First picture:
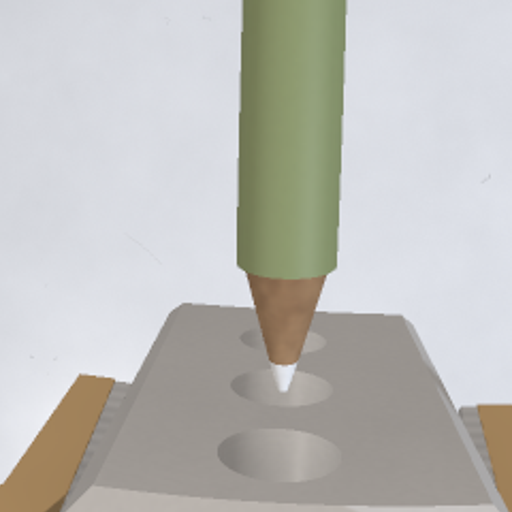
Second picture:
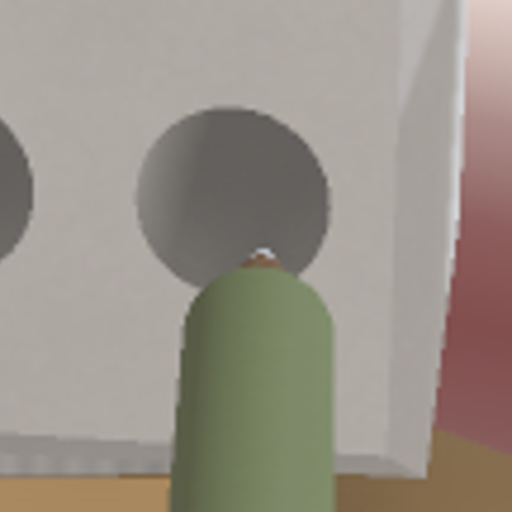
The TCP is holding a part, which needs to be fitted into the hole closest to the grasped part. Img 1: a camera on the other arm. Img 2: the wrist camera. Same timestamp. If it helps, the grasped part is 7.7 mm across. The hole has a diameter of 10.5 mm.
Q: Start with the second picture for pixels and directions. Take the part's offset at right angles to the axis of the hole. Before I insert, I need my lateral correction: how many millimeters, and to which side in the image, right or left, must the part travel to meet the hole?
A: 2.2 mm, left

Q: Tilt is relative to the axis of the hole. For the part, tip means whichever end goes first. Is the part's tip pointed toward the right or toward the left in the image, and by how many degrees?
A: Toward the left, 4°

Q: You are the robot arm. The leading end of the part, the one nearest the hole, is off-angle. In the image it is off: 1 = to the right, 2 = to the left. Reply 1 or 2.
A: 2
